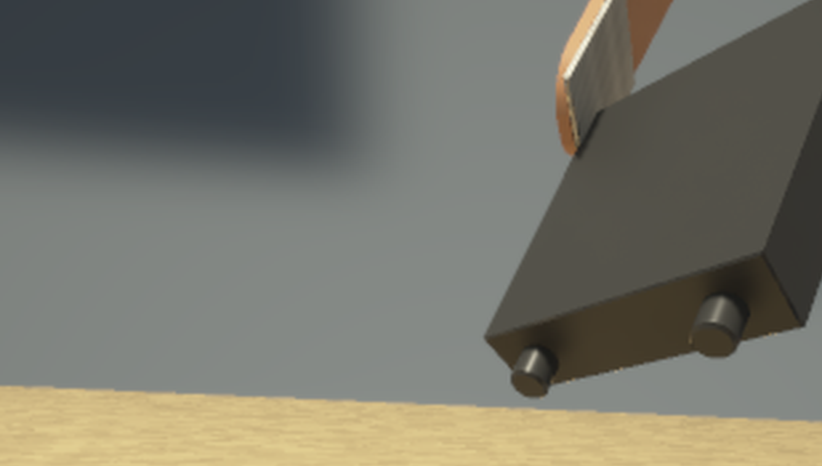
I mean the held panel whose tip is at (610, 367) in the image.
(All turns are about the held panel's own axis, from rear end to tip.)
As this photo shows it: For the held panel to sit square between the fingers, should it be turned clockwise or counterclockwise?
Clockwise

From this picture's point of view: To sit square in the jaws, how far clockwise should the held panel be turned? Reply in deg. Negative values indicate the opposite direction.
25

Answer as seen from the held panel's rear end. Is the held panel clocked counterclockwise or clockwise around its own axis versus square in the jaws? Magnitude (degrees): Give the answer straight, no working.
25 degrees clockwise
